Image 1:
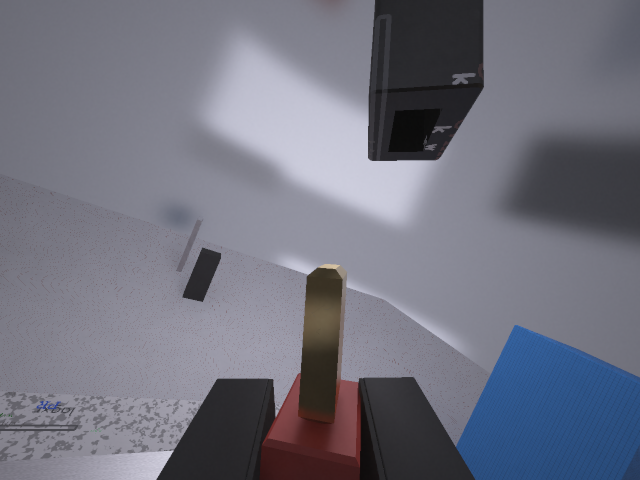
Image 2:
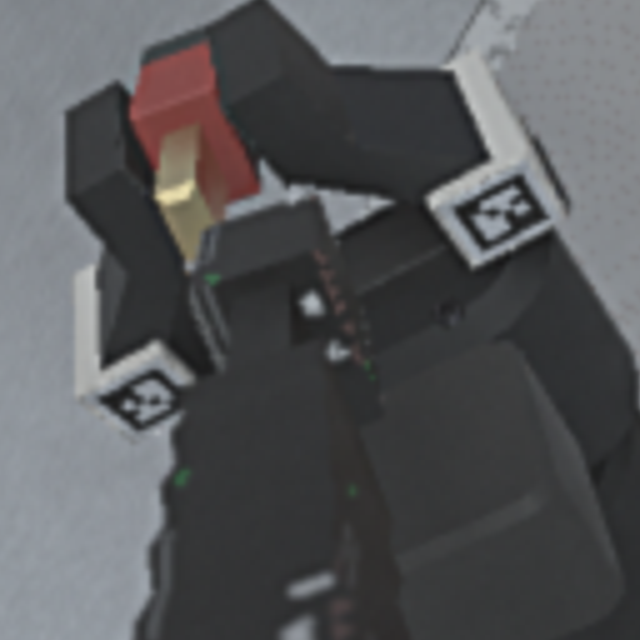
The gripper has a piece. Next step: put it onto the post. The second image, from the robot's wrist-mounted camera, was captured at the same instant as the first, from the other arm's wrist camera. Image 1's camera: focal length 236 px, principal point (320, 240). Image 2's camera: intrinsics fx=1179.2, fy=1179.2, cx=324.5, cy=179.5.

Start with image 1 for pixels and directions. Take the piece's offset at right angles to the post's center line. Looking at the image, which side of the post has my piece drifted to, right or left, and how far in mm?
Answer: Right, 11.8 mm
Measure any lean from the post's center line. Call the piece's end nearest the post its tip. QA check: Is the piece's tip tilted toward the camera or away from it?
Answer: The tip is tilted 7° toward the camera.
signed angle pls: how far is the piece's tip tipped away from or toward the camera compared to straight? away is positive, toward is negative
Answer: -7°
